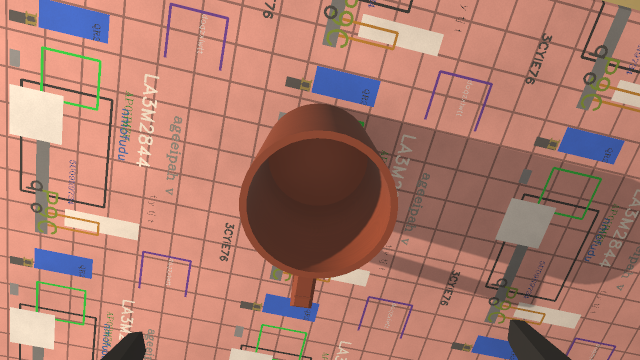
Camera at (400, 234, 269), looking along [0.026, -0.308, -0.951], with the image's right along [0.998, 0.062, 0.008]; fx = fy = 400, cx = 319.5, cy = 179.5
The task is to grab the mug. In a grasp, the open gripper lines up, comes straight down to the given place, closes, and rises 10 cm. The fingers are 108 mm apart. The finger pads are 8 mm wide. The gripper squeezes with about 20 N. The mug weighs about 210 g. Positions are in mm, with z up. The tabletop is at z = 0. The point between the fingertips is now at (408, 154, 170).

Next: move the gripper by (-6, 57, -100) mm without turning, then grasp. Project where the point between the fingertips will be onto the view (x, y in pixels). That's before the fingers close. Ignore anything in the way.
(316, 100)

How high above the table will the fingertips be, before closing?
70 mm

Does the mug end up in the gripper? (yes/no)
no
